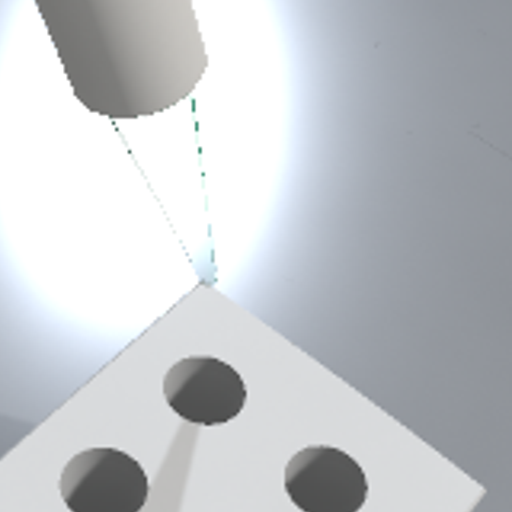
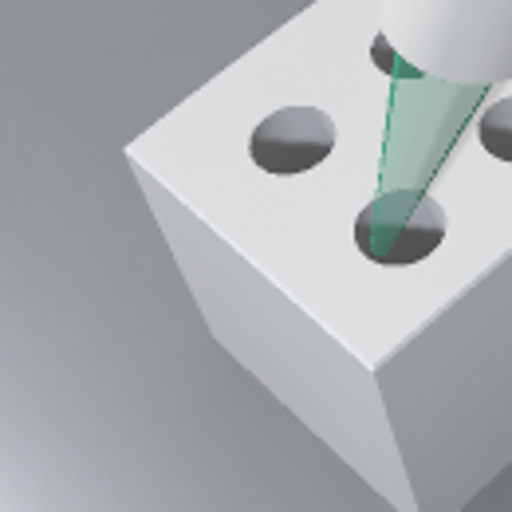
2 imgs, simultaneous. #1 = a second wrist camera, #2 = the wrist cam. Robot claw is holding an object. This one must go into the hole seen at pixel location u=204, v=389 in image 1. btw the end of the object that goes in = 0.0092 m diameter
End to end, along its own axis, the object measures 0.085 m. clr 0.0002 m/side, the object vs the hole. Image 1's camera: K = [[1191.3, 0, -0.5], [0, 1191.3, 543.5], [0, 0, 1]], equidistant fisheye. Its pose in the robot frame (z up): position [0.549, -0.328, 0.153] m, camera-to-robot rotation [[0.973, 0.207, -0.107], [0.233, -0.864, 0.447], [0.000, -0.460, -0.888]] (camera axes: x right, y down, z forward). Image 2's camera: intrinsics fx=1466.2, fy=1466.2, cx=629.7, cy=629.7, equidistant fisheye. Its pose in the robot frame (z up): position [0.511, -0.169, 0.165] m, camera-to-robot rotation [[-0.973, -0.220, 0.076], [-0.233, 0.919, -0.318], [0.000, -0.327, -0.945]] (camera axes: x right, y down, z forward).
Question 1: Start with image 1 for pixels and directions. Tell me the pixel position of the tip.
(208, 280)
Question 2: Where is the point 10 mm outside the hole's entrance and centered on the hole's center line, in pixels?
(217, 337)
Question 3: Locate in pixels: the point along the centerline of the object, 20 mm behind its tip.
(169, 160)
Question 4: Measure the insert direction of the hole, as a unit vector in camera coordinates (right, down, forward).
[0.00, 0.46, 0.89]
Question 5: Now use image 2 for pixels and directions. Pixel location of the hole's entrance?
(400, 227)
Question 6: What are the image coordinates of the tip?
(379, 248)
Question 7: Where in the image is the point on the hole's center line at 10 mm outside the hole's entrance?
(386, 169)
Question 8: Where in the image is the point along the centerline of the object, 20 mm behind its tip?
(425, 118)
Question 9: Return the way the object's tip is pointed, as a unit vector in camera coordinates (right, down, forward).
[-0.33, 0.32, 0.89]
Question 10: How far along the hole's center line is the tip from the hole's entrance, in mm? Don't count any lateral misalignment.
9 mm
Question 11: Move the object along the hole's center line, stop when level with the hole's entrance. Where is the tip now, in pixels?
(393, 298)
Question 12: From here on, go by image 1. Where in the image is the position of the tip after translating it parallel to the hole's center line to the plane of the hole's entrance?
(198, 329)
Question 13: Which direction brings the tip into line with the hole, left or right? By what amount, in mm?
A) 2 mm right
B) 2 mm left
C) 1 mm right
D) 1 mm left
A
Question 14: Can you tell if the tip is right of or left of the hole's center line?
Left
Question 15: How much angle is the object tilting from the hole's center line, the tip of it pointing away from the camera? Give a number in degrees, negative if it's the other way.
6
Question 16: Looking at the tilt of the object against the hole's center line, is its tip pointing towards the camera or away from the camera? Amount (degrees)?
6° away
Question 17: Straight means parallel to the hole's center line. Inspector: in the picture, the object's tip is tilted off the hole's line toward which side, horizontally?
Right
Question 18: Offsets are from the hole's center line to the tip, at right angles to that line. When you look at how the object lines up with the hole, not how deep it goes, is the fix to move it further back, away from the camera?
No
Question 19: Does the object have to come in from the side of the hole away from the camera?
Yes
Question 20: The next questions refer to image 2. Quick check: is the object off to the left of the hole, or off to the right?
It's off to the left.
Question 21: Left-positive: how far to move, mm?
-2 mm
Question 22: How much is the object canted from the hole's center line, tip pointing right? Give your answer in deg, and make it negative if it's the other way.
-19
